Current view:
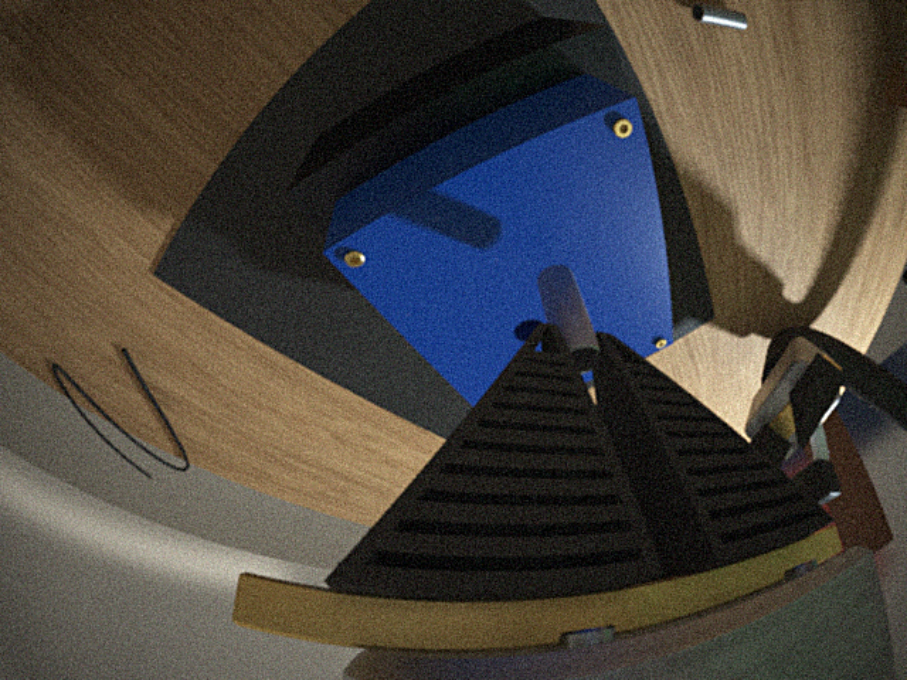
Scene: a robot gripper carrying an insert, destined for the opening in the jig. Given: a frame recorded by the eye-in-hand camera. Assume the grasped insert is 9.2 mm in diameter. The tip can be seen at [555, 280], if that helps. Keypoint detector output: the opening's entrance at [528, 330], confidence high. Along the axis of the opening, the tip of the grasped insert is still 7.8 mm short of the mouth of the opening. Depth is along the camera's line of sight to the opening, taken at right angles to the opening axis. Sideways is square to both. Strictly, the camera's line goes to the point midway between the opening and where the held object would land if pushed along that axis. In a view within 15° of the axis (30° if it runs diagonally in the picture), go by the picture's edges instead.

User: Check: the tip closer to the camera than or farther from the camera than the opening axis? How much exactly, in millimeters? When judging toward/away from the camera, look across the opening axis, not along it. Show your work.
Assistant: Tip at [555, 280], opening at [528, 330]
Gap along the axis ≈ 7.8 mm
Pushed straight in, it lands at [546, 261]
Its miss has a component of 58.1 px closer to the camera
Scale that way ≈ 2.51 px/mm
Offset = 58.1 / 2.51 = 23.1 mm
Answer: closer, 23.1 mm
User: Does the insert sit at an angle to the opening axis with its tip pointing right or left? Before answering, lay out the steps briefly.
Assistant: Tip at [555, 280]
20 mm back along its center line: [573, 339]
If it were straight, that would be at [583, 341]
The difference has a component of 8.9 px left
At about 4.74 px/mm, that's 8.9 / 4.74 = 1.9 mm
Its back end leans asin(1.9 / 20) = 5° that way, so its tip points right
Answer: right
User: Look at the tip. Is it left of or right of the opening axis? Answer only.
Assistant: right
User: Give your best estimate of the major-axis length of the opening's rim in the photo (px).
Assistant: 32 px
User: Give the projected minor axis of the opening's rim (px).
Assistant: 21 px
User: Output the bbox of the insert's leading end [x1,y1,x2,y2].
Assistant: [537, 264, 573, 294]
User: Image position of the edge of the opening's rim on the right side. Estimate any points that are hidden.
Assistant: [543, 324]
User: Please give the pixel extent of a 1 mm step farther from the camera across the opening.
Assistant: 2.2
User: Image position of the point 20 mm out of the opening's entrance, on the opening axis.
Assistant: [546, 384]
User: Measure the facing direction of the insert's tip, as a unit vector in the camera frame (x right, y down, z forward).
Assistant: [0.00, -0.72, 0.69]
